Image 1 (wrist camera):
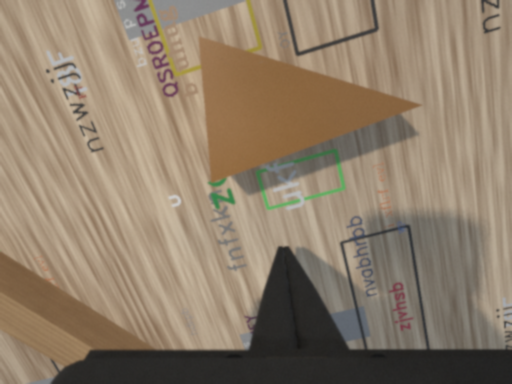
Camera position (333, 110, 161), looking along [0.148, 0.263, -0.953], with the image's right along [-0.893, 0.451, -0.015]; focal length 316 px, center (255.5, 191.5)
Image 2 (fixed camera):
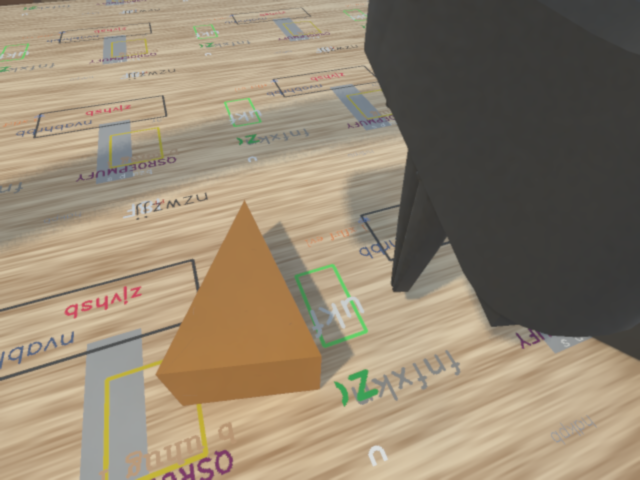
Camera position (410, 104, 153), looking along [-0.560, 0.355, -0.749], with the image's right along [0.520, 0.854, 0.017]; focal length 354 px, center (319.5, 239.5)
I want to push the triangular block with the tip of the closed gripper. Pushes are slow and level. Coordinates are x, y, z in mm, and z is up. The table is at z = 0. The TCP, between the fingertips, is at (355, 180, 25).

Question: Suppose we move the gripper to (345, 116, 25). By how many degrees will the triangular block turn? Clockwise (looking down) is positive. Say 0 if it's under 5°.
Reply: 28

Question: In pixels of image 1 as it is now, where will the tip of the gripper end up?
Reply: (242, 119)

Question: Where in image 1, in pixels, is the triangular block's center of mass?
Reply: (275, 109)

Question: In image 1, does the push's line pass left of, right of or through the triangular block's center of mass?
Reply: Left of it

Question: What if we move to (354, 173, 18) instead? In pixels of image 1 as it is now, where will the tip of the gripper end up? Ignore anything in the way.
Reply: (278, 232)

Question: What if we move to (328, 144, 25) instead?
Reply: (304, 159)
